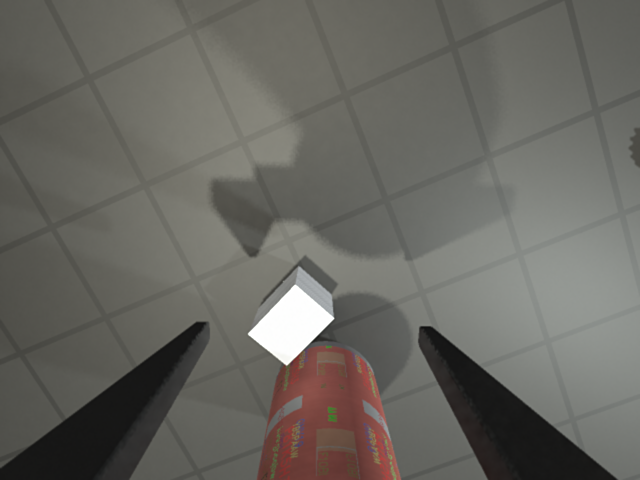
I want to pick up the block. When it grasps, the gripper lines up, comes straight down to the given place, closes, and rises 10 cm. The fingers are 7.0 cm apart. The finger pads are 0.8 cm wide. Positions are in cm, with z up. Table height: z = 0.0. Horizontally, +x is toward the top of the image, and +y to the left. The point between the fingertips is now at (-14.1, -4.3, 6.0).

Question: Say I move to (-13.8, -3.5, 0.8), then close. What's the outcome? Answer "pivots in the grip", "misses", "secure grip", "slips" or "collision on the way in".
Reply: slips

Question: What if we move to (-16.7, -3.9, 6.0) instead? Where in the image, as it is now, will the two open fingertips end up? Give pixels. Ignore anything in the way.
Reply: (205, 398) and (404, 402)

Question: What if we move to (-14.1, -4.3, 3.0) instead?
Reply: (230, 296) and (399, 300)

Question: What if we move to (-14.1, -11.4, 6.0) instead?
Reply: (421, 330) and (629, 334)

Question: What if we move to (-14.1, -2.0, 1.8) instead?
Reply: (185, 287) and (342, 290)

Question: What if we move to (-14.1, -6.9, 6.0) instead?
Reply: (288, 330) and (497, 334)

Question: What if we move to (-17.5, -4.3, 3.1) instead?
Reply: (234, 371) and (396, 374)

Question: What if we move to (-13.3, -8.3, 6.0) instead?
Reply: (328, 307) and (539, 312)

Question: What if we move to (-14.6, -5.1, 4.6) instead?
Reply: (242, 324) and (428, 328)
